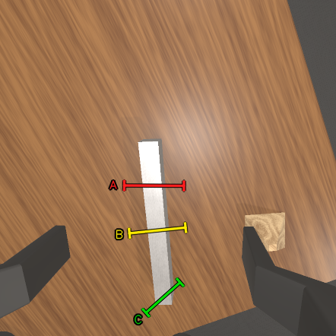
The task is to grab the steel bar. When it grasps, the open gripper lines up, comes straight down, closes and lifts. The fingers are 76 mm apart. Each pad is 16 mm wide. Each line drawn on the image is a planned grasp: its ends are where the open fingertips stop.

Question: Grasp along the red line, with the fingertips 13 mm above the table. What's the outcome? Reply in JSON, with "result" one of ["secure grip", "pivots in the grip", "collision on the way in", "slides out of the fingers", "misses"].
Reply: {"result": "pivots in the grip"}
